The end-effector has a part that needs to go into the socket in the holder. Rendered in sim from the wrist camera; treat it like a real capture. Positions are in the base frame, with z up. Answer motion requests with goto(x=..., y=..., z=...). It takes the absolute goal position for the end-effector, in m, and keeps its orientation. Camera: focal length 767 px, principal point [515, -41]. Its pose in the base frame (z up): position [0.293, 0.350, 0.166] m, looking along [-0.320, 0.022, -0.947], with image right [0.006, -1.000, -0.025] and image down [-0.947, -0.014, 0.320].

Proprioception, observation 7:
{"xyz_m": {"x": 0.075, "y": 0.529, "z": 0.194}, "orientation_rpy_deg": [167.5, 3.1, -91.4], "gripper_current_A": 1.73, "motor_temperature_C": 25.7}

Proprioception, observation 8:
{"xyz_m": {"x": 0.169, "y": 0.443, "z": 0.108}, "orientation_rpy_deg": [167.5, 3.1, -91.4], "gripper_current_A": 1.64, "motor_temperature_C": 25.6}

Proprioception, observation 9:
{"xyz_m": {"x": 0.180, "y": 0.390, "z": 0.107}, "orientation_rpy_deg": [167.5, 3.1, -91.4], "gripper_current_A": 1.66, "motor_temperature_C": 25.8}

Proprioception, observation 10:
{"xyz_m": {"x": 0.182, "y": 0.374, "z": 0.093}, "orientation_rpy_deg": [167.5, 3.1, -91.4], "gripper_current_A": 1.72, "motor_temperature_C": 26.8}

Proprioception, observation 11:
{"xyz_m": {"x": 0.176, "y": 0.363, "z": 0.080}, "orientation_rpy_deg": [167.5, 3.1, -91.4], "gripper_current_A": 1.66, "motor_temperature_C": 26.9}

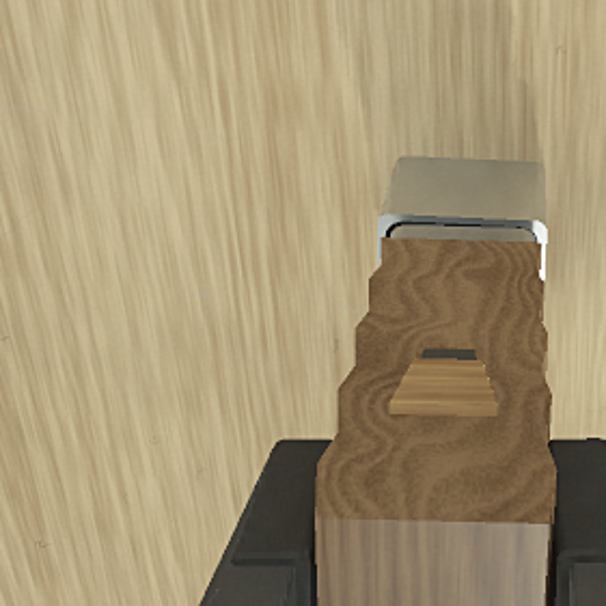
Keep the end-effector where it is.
goto(x=0.176, y=0.363, z=0.080)
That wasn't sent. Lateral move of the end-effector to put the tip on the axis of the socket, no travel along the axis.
goto(x=0.173, y=0.364, z=0.080)
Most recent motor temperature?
26.9 C
